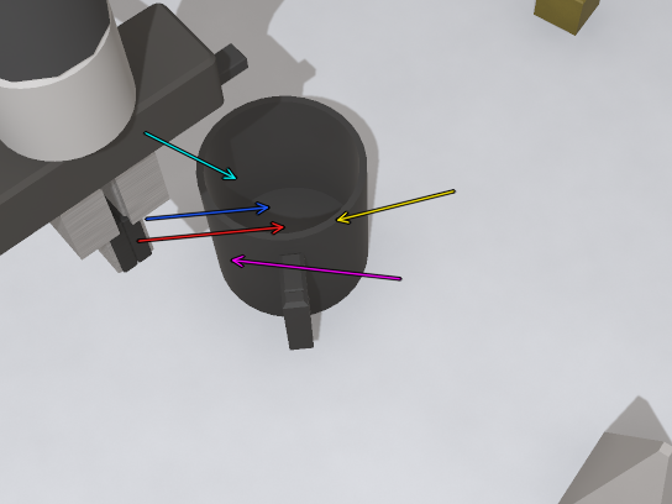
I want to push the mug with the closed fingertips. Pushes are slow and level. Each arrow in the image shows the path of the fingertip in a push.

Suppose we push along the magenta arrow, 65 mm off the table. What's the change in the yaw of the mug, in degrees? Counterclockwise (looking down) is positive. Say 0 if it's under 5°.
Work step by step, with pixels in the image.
The push goes from (399, 278) to (232, 260).
In the image, it goes mostly left.
The center of mass is at (289, 227). Projected to the push's height, it's at (285, 194).
The push's line passes below the center of mass.
Pushing left, below the center of mass, turns it clockwise.
Answer: -32
